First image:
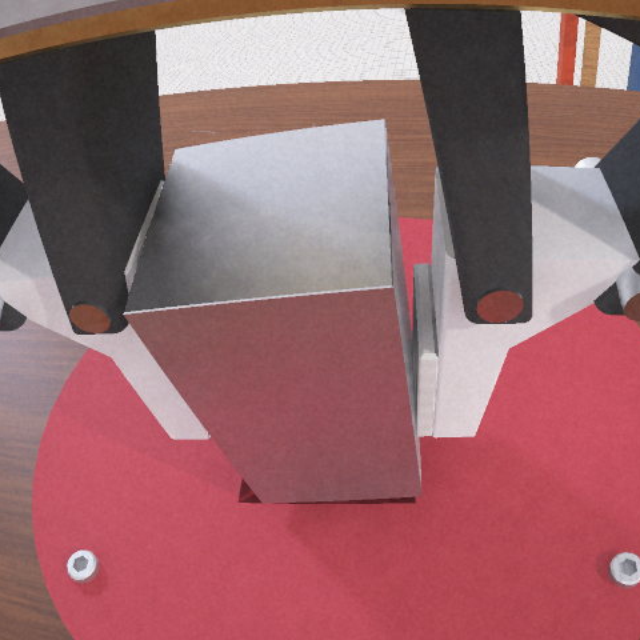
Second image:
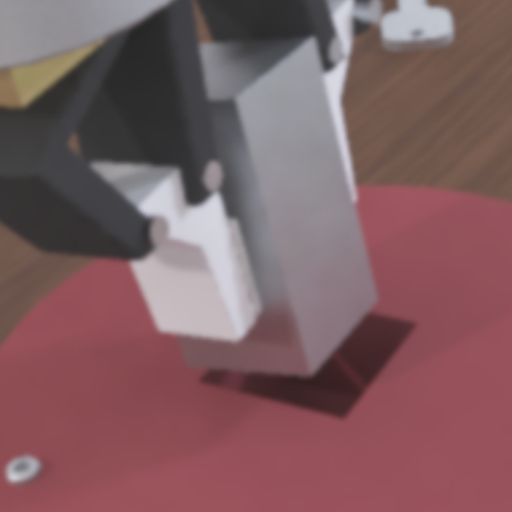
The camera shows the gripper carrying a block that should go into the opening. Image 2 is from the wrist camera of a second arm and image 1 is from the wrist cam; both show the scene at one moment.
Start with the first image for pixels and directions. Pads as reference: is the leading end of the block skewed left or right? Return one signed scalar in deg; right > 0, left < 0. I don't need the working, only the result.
5
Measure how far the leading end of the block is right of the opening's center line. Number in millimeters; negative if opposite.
1.9
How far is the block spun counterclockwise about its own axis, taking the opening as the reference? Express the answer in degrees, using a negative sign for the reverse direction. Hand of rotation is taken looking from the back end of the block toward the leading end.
1
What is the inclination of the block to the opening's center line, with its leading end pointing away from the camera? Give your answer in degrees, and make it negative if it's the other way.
9
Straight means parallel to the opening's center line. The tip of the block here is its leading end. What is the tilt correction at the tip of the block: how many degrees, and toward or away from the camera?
9° toward the camera
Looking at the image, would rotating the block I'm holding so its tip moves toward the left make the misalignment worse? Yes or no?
No
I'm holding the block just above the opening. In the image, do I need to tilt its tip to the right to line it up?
No
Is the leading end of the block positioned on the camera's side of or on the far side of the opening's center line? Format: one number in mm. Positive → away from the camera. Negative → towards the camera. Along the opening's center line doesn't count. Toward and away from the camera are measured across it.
-3.6
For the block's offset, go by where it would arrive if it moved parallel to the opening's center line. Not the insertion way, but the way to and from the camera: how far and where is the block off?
3.6 mm too close to the camera
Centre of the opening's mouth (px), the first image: (330,432)
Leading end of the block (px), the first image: (341,429)
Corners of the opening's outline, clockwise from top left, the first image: (261,372), (412,369), (415,503), (237,502)
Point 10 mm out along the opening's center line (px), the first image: (324,395)
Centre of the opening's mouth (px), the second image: (309,351)
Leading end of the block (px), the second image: (283,333)
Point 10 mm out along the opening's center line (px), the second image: (303,305)
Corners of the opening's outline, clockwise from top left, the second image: (278,292), (418,323), (344,419), (197,381)
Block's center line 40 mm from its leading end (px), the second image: (225,123)
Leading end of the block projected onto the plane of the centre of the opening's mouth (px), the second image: (286,356)
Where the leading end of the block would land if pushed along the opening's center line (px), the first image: (344,446)
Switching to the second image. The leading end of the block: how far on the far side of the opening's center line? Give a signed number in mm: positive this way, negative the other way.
-0.4
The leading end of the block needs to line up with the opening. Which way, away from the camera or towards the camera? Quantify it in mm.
Away, 0.4 mm
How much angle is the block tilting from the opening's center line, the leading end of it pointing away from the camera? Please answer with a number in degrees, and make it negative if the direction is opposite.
-8
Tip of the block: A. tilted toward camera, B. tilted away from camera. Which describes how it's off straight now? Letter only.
A
